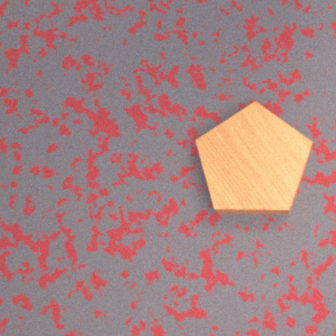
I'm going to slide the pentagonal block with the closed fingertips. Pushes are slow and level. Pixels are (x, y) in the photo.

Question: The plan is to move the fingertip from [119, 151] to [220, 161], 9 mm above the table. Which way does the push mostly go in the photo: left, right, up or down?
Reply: right

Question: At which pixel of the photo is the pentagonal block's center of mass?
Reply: [254, 163]

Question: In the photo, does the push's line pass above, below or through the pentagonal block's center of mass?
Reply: Through it

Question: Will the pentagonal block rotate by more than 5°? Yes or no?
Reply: No
